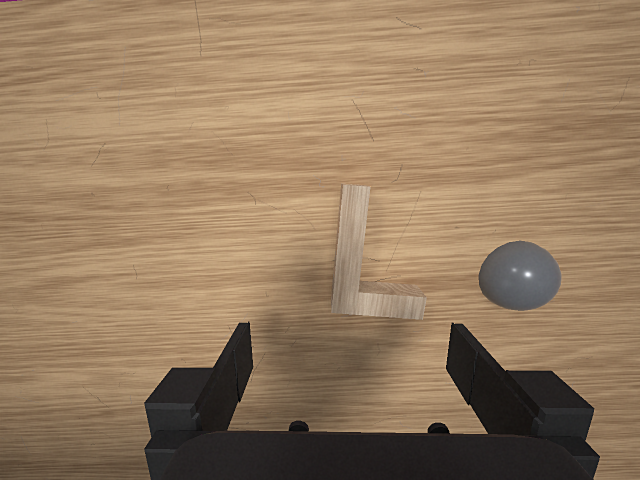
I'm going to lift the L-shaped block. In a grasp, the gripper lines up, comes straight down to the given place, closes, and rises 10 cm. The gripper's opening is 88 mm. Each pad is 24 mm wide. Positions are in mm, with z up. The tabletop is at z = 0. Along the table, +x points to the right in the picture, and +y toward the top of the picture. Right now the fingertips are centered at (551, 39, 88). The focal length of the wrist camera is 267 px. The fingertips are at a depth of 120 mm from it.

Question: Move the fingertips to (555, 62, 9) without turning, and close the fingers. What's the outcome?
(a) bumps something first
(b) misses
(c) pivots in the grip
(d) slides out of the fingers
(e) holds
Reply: e

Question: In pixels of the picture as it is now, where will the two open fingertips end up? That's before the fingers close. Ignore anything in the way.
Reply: (284, 248) and (407, 248)

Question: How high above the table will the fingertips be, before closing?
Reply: 9 mm

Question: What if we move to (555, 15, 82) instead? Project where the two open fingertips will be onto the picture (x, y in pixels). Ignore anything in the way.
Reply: (266, 380) and (445, 382)

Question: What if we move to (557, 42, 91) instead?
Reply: (262, 344) and (465, 345)

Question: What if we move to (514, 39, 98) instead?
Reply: (156, 358) and (366, 359)

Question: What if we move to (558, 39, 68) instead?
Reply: (275, 320) and (444, 321)
